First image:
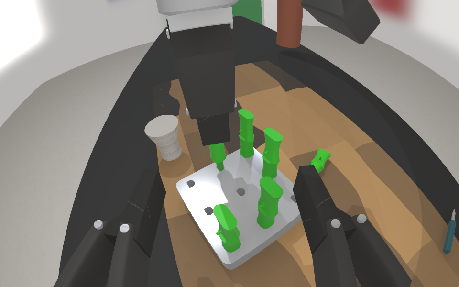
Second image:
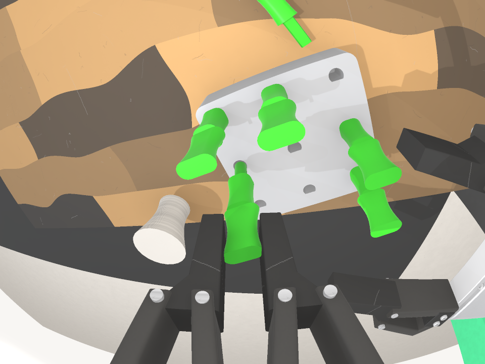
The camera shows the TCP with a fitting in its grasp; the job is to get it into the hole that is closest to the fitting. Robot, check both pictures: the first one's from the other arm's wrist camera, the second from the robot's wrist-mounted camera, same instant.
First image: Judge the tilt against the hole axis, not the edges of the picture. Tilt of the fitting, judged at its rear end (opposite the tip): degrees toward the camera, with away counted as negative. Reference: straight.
5°
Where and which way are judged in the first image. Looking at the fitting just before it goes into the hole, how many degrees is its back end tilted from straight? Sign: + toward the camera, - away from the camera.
+5°
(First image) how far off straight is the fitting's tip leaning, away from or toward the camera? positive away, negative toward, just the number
+5°
